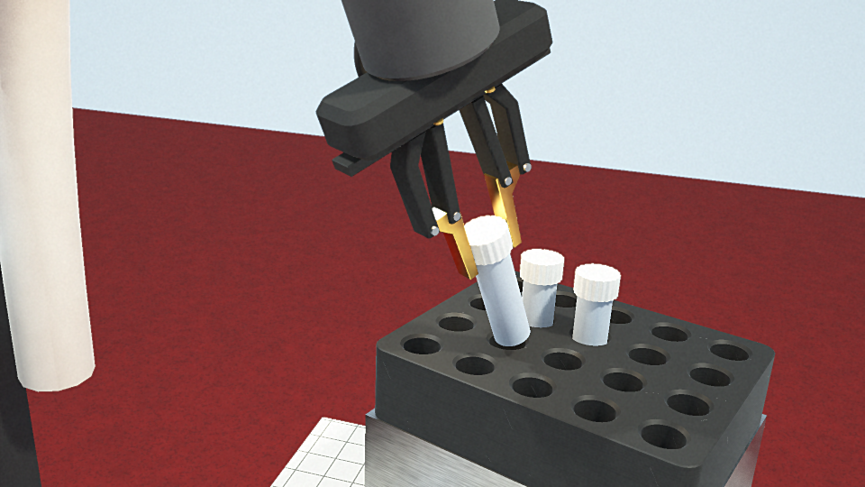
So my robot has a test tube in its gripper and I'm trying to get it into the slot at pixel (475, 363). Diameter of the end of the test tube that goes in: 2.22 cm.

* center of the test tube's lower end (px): x=512, y=334
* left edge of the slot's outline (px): x=455, y=361
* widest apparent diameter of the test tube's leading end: 33 px
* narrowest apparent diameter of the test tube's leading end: 22 px
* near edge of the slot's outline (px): x=473, y=373
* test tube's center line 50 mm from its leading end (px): x=494, y=271
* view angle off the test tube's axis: 49°
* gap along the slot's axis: 12.3 mm
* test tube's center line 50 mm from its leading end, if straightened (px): x=519, y=258
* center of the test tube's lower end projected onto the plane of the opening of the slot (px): x=510, y=352

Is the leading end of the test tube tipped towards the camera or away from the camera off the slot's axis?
away

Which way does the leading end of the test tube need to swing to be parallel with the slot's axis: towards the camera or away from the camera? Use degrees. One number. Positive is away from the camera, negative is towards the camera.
-16

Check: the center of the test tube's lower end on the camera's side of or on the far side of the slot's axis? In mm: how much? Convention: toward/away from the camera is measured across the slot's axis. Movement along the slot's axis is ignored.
far side, 17.3 mm

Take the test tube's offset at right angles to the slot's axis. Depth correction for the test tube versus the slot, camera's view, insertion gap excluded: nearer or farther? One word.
nearer
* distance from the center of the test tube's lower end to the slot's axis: 27.3 mm
